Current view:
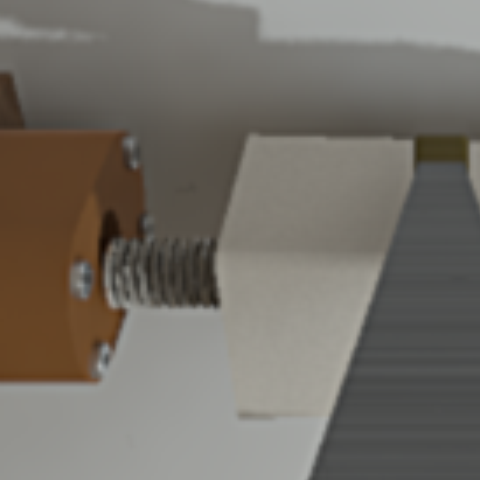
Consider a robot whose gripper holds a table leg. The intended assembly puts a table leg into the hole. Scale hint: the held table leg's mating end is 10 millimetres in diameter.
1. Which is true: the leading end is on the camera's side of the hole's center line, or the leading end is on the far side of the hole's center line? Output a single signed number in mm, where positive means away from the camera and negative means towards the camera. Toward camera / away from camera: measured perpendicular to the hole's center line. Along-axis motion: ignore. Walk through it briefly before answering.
Leading end at (113, 272), hole at (109, 247)
Gap along the axis ≈ 1.1 mm
Pushed straight in, it lands at (106, 272)
Its miss has a component of 3.2 px towards the camera
Scale that way ≈ 2.07 px/mm
Offset = 3.2 / 2.07 = 1.5 mm
Final answer: -1.5
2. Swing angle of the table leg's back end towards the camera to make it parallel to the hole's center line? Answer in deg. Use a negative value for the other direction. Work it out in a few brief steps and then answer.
If it were straight, the table leg would be seen about 74° from end-on
It's seen about 74° from end-on
Its back end leans 74 - 74 = 0°
Final answer: 0
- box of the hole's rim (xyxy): [98, 208, 120, 287]
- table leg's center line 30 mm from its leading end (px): (330, 274)
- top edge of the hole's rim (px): (110, 208)
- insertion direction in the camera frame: [-1.00, 0.00, 0.01]
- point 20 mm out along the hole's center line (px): (252, 248)
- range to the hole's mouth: 17.3 cm
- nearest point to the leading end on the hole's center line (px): (117, 247)
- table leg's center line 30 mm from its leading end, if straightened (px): (330, 273)
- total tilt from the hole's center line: 1°
